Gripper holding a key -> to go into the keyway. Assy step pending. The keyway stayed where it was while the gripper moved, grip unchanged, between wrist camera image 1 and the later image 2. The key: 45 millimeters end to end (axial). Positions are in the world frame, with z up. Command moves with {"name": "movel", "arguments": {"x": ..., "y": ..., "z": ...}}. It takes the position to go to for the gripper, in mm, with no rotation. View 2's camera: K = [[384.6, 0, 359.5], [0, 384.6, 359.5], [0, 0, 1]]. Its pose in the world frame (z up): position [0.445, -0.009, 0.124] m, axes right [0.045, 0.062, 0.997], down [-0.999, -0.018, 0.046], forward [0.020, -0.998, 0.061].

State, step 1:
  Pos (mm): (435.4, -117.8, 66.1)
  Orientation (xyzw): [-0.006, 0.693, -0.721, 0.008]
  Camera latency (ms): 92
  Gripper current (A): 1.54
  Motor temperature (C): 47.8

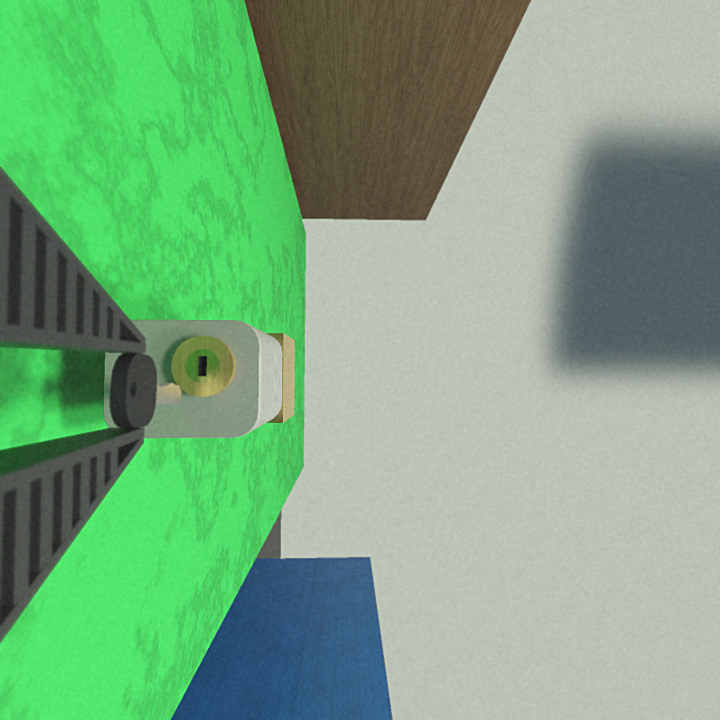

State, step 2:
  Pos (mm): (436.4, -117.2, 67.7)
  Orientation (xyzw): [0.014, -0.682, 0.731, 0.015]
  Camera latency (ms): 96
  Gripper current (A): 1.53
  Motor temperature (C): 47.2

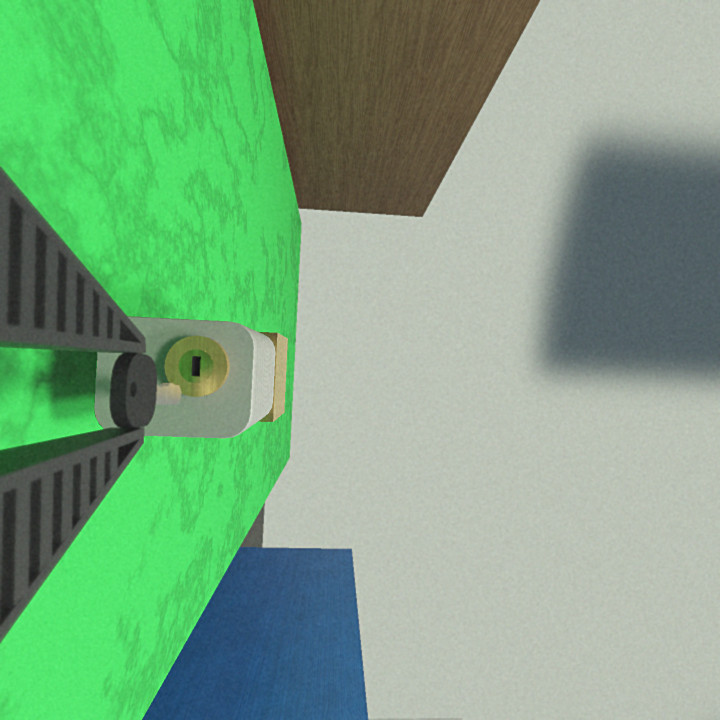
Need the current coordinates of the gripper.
(436.4, -117.2, 67.7)
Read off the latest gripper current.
1.53 A
